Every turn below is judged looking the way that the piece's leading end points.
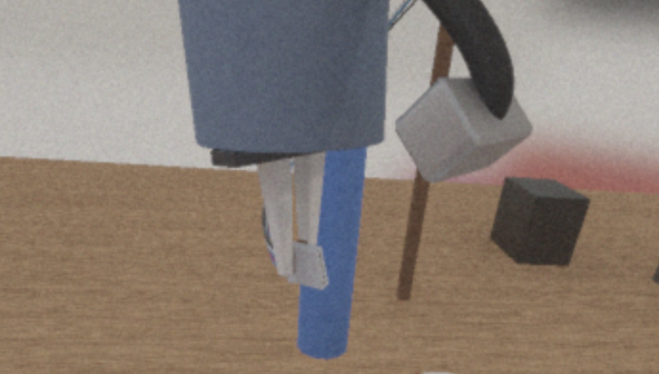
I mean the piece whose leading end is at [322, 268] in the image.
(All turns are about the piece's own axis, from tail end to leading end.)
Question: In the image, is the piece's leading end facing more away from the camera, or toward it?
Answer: toward
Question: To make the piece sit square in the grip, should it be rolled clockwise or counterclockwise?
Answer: counterclockwise
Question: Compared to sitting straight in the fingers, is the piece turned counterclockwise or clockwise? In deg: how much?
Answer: clockwise, 14 degrees
